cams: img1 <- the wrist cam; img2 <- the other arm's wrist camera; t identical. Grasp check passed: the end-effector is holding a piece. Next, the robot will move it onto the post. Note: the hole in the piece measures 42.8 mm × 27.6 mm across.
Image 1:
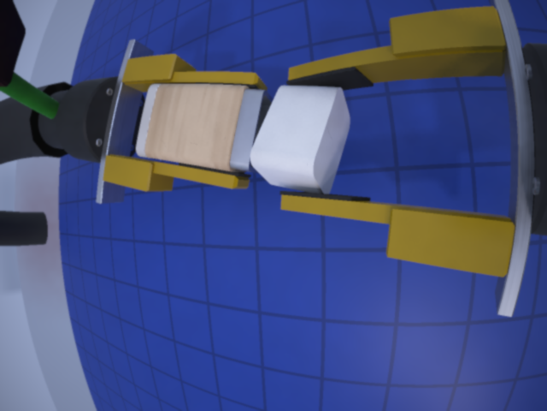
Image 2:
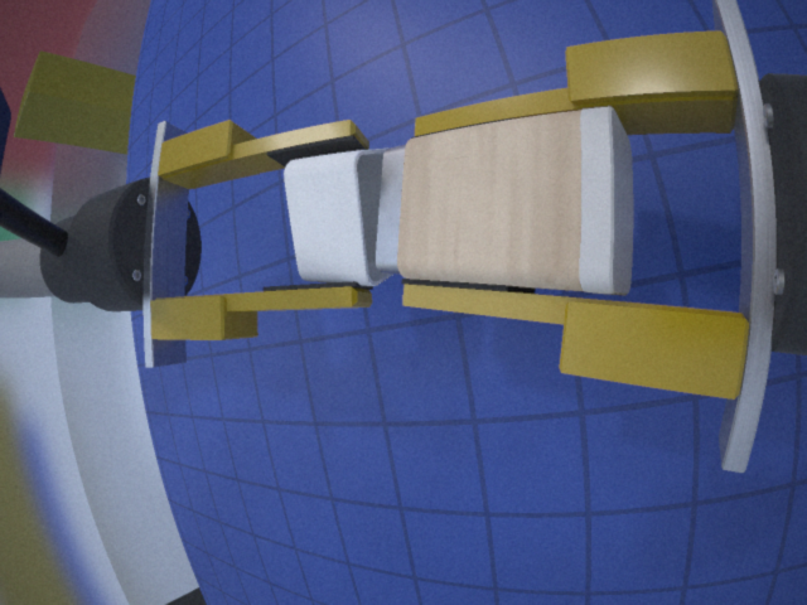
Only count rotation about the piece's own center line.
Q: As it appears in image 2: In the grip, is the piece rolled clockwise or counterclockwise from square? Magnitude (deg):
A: 22° counterclockwise
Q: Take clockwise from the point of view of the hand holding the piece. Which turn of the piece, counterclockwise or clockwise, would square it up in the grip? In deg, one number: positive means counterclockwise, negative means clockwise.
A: 22
